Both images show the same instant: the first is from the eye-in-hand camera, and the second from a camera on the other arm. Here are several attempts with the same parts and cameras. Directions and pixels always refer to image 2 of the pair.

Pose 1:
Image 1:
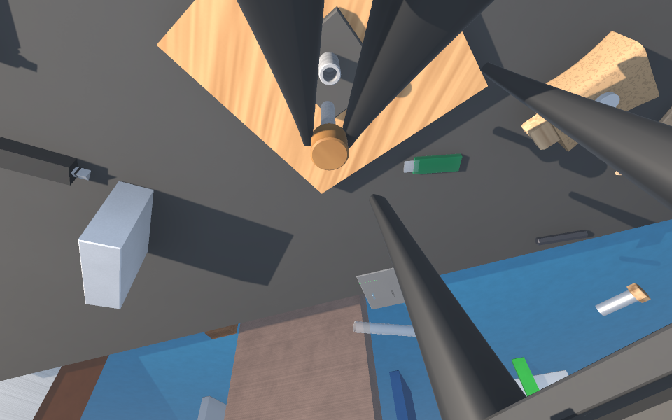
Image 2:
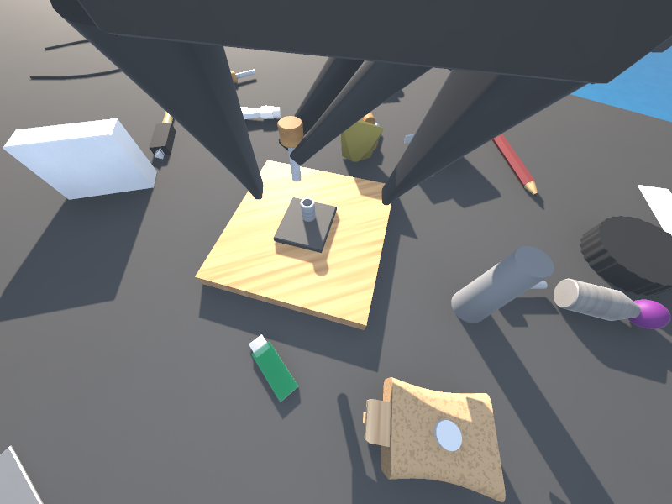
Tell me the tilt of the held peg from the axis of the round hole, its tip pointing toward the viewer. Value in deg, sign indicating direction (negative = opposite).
1.7

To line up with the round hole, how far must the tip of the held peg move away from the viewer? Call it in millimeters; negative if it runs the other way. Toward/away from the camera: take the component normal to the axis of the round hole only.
0.3

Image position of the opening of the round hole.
(307, 202)

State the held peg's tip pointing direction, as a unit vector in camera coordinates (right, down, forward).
[-0.02, 0.55, 0.83]

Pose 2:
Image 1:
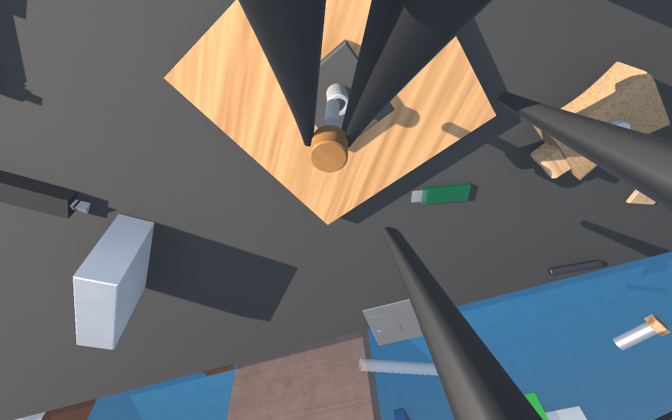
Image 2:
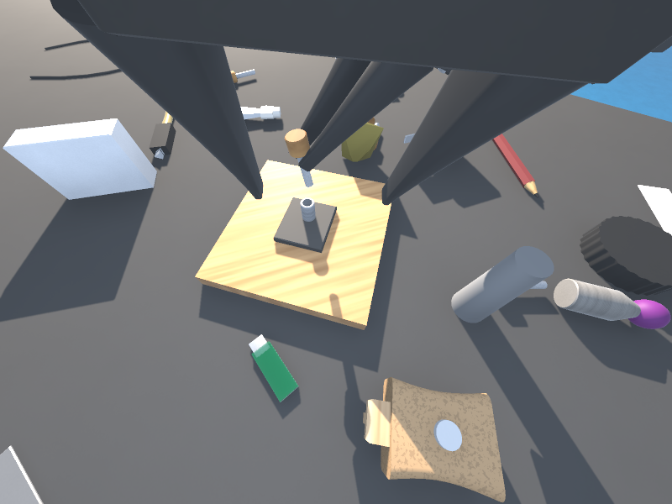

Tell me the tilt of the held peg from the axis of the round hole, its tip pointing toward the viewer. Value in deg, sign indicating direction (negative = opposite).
1.8

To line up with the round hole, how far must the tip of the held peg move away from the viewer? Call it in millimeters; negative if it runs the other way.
-4.6

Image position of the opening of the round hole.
(307, 202)

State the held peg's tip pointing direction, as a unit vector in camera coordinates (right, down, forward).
[0.14, 0.53, 0.84]

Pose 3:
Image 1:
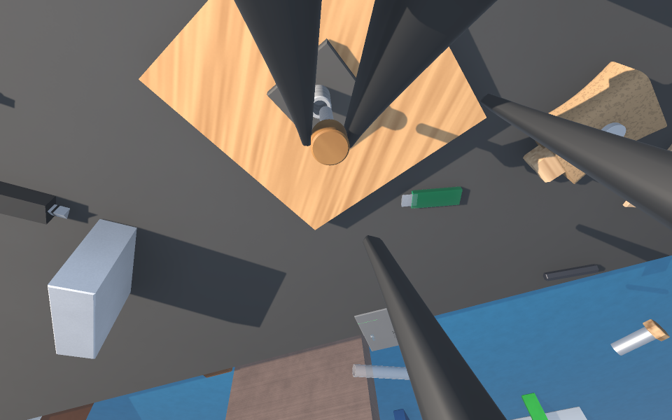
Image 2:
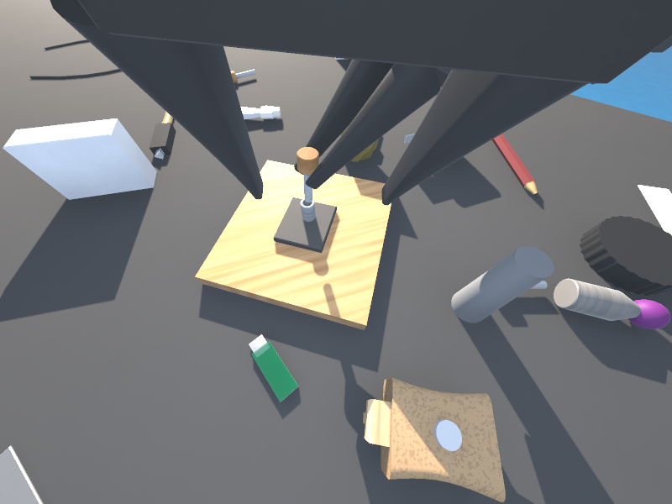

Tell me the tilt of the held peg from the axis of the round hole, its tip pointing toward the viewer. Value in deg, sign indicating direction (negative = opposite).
1.7

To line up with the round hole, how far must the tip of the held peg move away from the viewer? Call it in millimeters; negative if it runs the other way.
1.8

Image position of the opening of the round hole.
(307, 202)

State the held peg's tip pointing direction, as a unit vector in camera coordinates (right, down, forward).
[-0.06, 0.56, 0.83]

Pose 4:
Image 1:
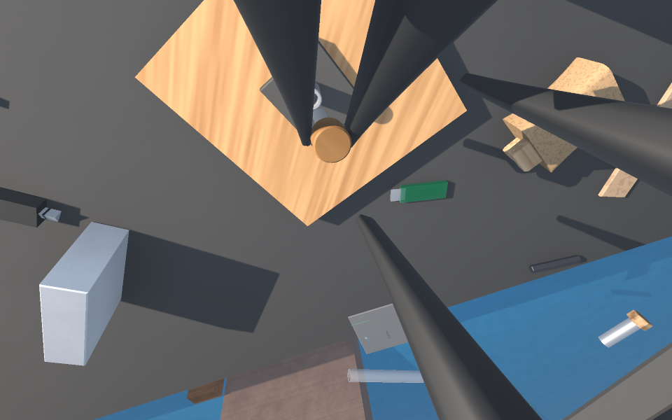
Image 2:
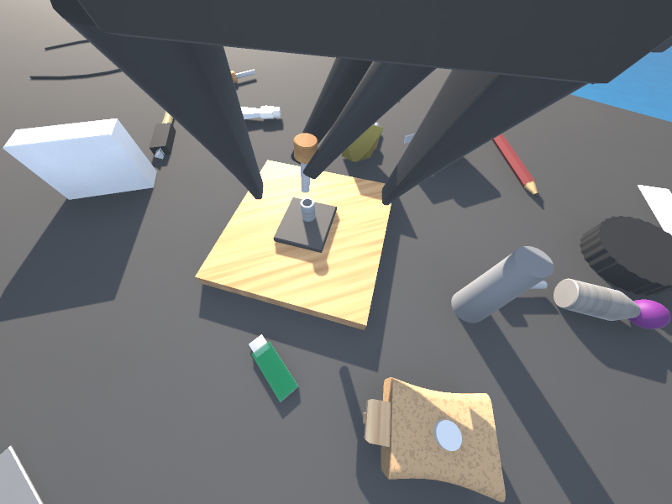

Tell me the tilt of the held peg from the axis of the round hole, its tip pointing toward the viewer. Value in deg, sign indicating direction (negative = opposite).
-1.2

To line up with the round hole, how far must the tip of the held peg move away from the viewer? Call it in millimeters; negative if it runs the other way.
2.6

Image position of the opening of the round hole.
(307, 202)

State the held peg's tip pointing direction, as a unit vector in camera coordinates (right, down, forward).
[-0.09, 0.52, 0.85]

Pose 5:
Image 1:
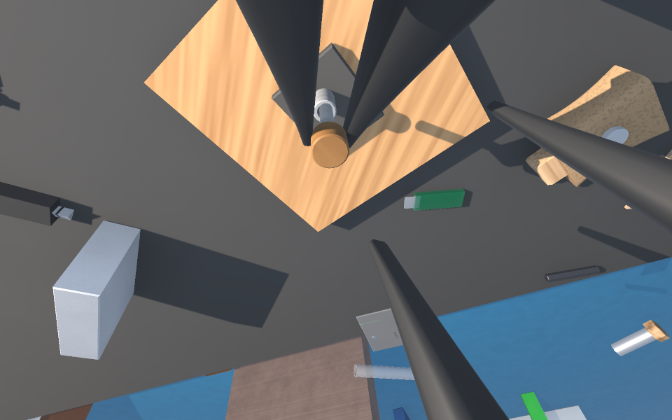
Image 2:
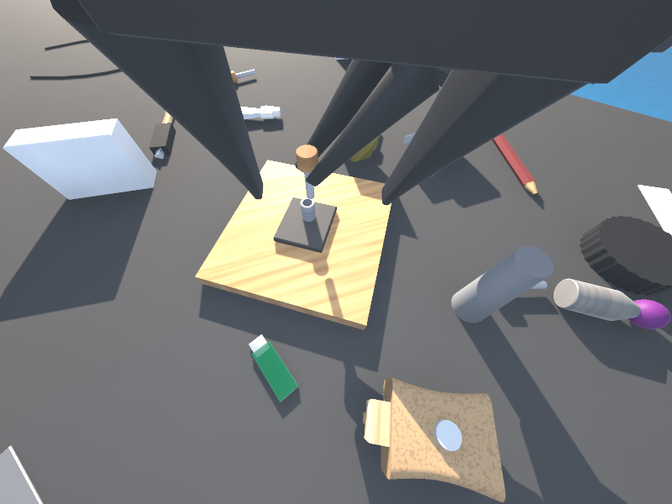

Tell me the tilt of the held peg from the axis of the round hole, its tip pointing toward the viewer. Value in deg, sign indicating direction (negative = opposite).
0.0

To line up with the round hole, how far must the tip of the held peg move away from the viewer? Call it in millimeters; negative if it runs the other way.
-1.0

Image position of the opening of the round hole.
(307, 202)

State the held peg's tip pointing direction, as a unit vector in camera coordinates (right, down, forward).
[0.00, 0.53, 0.85]

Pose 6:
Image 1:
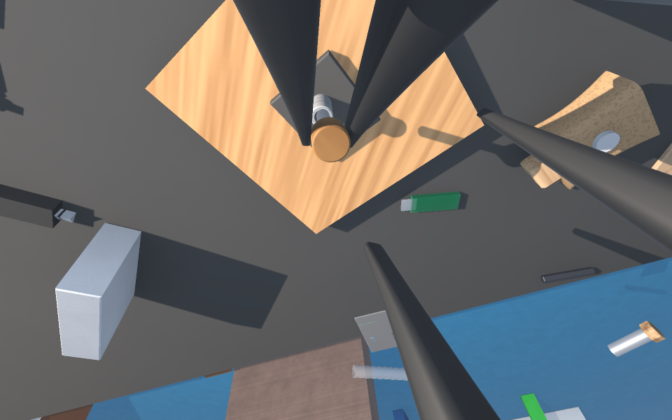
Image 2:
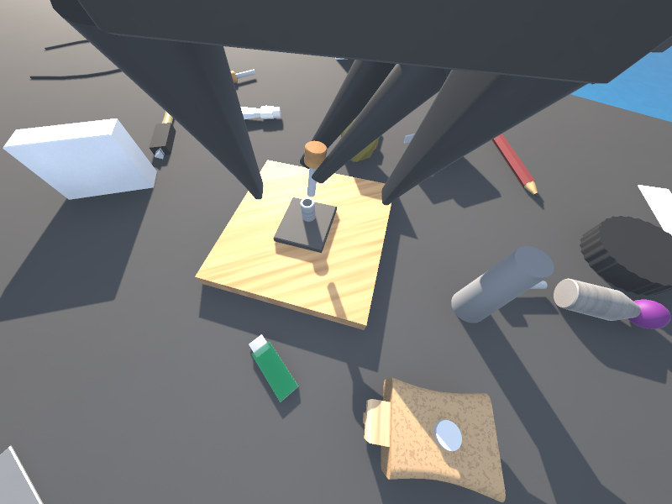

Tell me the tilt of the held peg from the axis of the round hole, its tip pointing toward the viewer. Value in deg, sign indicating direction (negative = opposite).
1.4

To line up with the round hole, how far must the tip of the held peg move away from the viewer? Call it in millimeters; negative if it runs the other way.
-1.2

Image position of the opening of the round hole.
(307, 202)

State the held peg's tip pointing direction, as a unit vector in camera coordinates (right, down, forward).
[-0.14, 0.55, 0.82]
